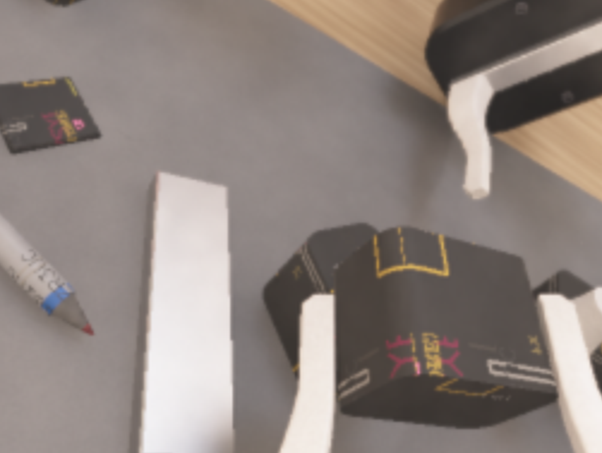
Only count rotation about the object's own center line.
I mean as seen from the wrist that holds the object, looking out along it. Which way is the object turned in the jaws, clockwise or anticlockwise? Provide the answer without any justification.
Clockwise
